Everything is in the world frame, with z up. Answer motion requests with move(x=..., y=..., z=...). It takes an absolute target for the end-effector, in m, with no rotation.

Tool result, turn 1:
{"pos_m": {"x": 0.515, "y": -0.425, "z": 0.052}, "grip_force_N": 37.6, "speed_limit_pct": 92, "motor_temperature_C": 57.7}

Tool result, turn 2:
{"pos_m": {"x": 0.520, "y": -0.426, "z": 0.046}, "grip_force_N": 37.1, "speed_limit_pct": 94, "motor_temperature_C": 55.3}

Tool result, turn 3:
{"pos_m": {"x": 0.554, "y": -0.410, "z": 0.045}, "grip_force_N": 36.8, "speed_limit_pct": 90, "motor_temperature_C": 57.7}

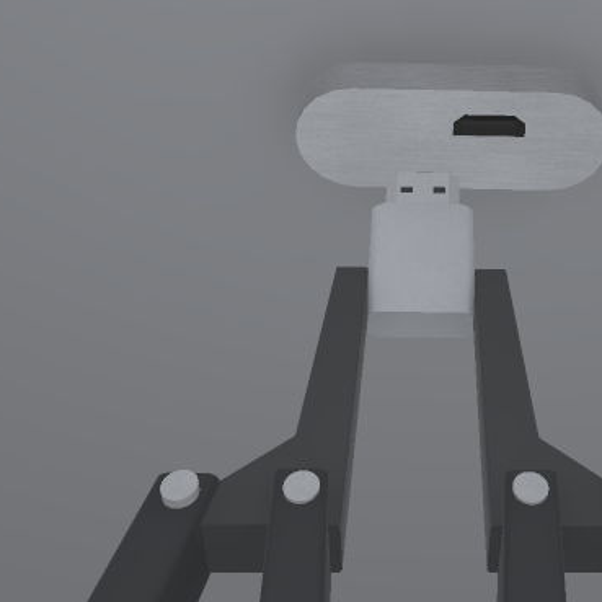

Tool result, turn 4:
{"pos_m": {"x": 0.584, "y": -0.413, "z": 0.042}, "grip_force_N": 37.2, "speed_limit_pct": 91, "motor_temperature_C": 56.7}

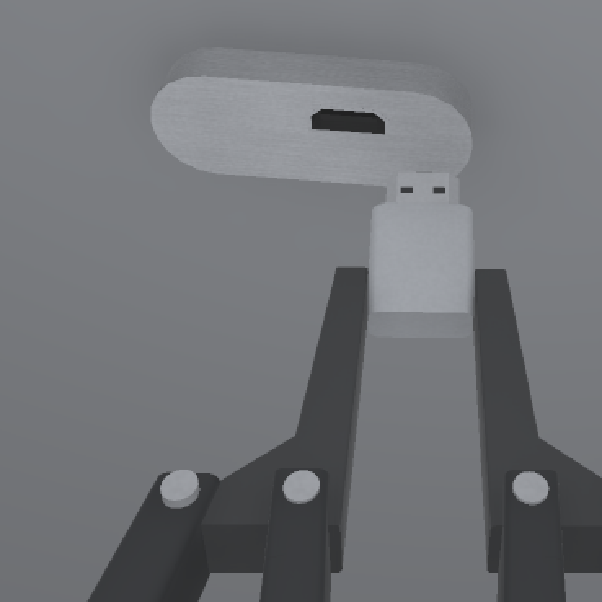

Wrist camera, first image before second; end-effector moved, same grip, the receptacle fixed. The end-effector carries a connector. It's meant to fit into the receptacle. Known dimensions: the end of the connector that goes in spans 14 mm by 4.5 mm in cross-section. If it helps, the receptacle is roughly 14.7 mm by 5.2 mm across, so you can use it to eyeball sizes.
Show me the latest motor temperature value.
56.7 C

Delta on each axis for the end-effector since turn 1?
{"x": 0.069, "y": 0.012, "z": -0.010}
